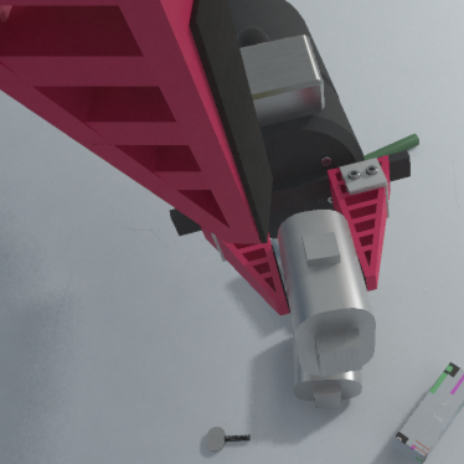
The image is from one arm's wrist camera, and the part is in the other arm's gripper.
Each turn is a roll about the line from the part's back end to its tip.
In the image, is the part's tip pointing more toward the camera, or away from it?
toward
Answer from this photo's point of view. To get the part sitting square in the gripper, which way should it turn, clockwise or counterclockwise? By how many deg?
counterclockwise, 5°
